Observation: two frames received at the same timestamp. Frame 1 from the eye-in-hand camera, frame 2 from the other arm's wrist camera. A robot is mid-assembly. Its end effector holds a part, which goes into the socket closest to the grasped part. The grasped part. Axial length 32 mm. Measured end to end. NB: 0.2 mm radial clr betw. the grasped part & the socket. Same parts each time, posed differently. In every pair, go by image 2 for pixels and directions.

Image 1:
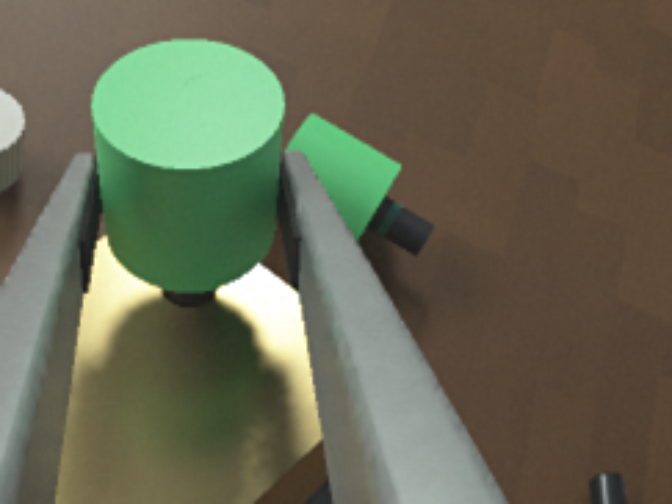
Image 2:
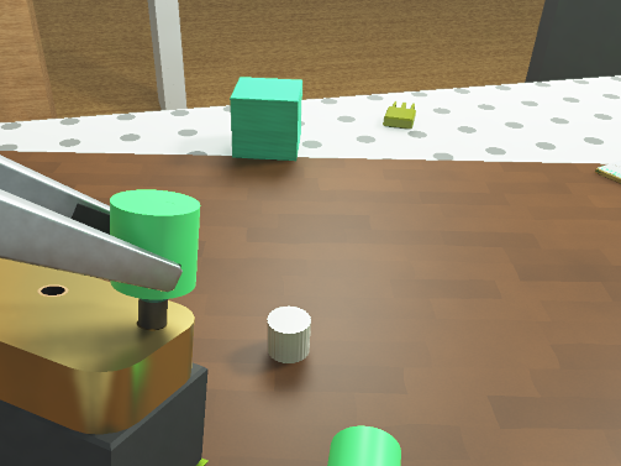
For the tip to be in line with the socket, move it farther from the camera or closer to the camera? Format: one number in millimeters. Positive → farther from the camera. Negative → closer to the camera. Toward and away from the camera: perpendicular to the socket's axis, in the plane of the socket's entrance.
+0.1
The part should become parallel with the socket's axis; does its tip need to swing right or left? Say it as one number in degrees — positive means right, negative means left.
0.0
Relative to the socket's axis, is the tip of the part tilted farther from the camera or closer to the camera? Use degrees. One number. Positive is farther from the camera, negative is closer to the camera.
0.0
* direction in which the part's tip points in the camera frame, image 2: [-0.12, 0.90, 0.41]
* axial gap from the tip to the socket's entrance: 0.2 mm

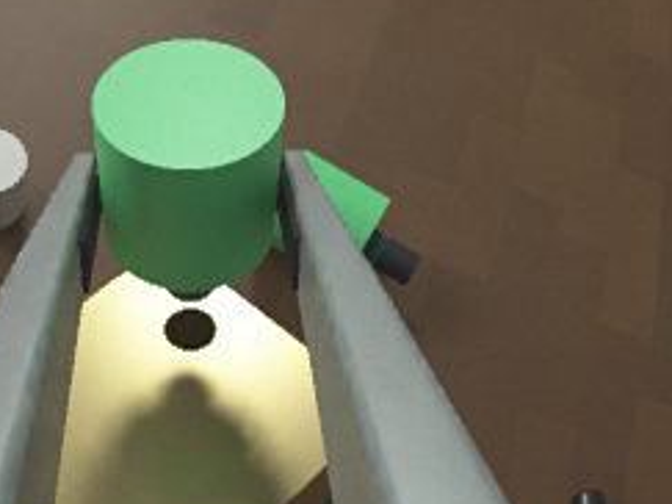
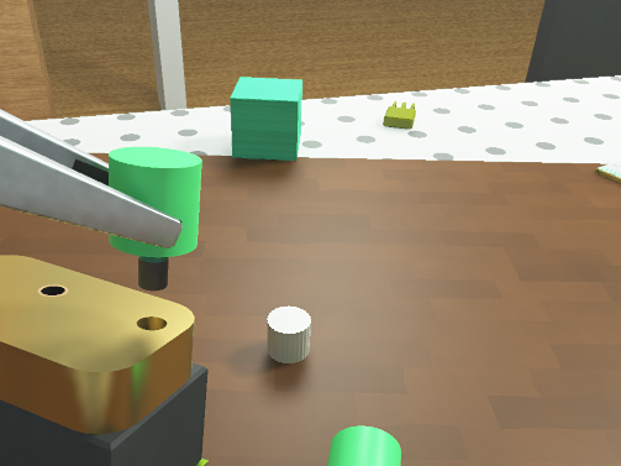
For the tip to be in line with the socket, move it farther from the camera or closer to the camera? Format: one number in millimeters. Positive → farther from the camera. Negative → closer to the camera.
0.0
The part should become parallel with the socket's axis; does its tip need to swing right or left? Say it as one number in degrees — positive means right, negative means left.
0.0
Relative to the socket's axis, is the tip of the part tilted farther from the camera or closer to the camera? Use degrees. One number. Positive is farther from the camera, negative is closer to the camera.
+0.1
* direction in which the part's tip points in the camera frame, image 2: [-0.12, 0.90, 0.41]
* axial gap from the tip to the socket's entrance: 10.8 mm

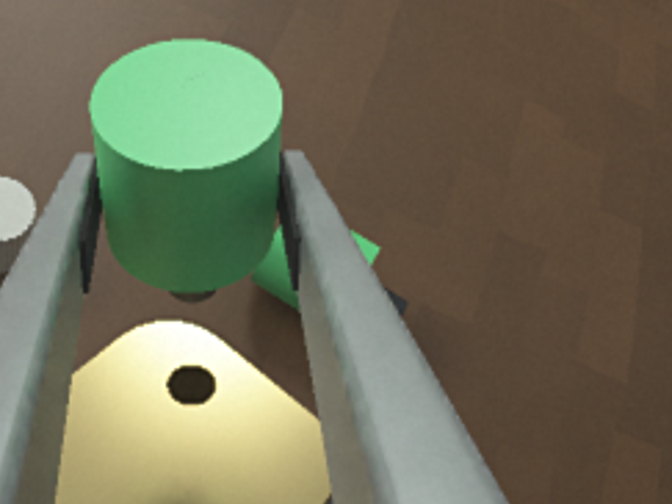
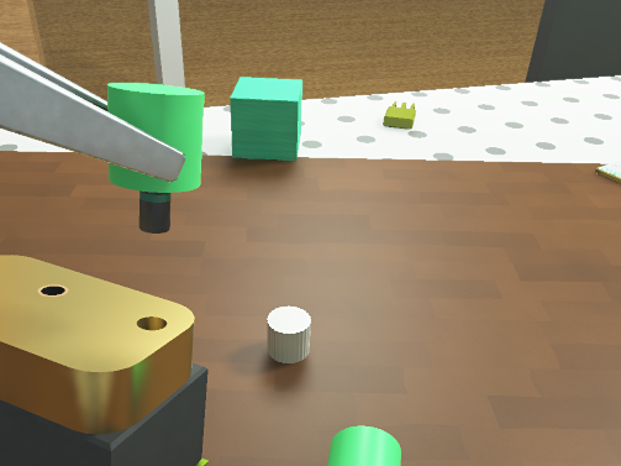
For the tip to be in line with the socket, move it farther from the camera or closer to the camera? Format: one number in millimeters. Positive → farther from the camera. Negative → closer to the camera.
0.0
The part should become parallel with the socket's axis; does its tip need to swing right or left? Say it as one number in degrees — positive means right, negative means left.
-0.6
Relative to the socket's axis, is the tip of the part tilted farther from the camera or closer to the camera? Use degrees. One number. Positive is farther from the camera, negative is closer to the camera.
-1.5
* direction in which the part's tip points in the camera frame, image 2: [-0.10, 0.91, 0.39]
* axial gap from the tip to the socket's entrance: 25.6 mm
